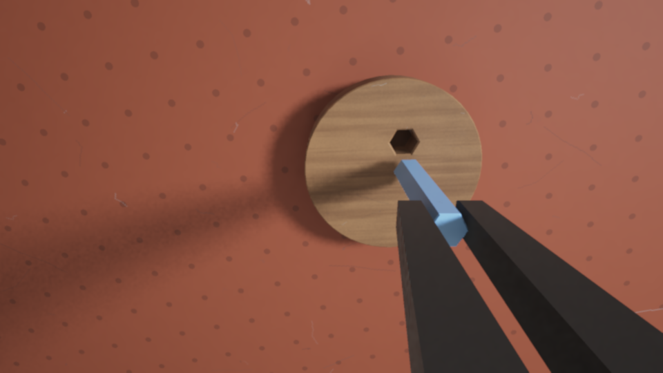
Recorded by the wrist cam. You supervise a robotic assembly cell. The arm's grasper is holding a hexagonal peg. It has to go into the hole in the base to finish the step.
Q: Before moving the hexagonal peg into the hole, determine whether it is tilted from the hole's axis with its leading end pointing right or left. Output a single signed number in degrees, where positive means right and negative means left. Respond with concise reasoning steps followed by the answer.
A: Leading end at [407, 171]
50 mm back along its center line: [444, 225]
If it were straight, that would be at [443, 230]
The difference has a component of 0.3 px right
At about 3.65 px/mm, that's 0.3 / 3.65 = 0.1 mm
Its back end leans asin(0.1 / 50) = 0° that way
Answer: 0

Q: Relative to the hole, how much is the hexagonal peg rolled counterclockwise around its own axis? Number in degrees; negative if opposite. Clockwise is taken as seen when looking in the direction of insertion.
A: -2

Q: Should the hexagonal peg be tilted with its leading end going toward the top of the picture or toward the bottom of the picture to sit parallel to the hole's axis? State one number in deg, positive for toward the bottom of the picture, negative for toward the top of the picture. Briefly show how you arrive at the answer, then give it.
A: Leading end at [407, 171]
50 mm back along its center line: [444, 225]
If it were straight, that would be at [443, 230]
The difference has a component of 4.1 px toward the top of the picture
At about 3.3 px/mm, that's 4.1 / 3.3 = 1.2 mm
Its back end leans asin(1.2 / 50) = 1° that way, so its leading end points toward the bottom of the picture
Answer: -1

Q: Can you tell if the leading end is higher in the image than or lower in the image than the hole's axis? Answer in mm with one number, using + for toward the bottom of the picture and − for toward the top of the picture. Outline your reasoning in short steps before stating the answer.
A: Leading end at [407, 171], hole at [404, 142]
Gap along the axis ≈ 5.3 mm
Pushed straight in, it lands at [404, 167]
Its miss has a component of 24.9 px toward the bottom of the picture
Scale that way ≈ 2.37 px/mm
Offset = 24.9 / 2.37 = 10.5 mm
Answer: 10.5

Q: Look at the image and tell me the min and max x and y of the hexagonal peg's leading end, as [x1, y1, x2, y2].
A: [394, 159, 420, 182]

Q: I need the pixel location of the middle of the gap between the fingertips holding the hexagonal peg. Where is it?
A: [436, 211]

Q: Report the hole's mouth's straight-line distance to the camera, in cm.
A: 15.3 cm

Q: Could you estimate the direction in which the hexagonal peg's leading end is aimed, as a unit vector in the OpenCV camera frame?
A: [-0.01, -0.34, 0.94]
